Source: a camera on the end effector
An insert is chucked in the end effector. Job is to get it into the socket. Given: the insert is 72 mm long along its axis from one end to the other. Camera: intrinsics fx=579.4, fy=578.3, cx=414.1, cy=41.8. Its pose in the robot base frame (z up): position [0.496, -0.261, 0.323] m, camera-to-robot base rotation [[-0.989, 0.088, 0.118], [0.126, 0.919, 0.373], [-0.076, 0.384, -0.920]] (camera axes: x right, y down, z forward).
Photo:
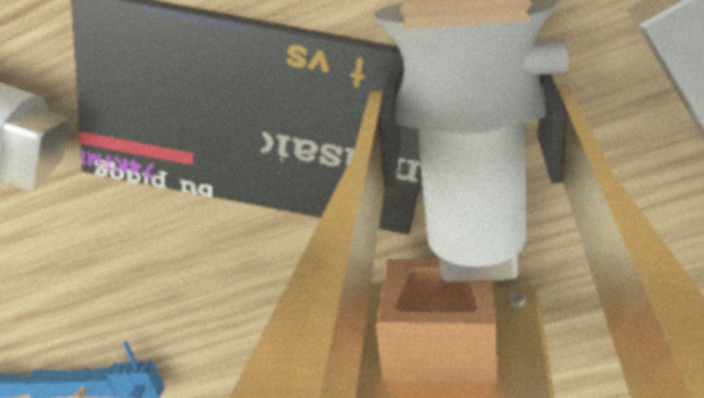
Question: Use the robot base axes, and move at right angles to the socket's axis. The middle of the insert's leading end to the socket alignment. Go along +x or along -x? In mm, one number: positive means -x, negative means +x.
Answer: -8.7
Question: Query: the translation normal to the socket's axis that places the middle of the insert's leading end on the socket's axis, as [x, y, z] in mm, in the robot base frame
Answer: [8.7, -0.5, 6.6]
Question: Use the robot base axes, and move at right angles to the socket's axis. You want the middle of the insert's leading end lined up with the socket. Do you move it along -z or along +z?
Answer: +z
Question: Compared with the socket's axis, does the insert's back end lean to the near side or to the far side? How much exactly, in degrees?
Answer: 0°
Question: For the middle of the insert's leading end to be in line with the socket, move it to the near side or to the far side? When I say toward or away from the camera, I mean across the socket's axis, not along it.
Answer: Near side
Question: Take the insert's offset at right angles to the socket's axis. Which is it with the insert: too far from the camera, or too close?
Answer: Too far from the camera, 6.2 mm.
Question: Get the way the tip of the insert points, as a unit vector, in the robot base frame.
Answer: [0.04, 1.00, 0.00]
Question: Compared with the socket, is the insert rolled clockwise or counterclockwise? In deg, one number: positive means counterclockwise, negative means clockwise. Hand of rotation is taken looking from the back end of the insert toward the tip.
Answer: 2
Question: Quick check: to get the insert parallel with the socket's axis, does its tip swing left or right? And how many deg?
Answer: Left, 1°
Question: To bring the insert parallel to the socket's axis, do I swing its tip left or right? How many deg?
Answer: Left, 1°
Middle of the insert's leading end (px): (478, 262)
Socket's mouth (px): (437, 289)
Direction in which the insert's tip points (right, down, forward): [0.08, 0.92, 0.38]
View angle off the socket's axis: 44°
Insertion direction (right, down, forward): [0.06, 0.92, 0.38]
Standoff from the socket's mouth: 1.1 mm
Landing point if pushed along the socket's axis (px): (478, 266)
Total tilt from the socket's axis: 1°
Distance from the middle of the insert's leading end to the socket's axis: 10.9 mm
